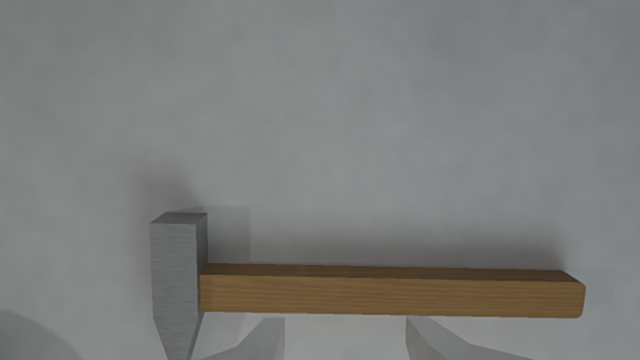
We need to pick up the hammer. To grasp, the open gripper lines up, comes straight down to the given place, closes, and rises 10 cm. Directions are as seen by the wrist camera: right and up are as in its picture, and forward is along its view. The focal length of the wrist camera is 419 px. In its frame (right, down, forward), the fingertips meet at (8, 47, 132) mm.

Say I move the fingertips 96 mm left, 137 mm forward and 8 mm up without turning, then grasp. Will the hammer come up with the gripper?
Yes.
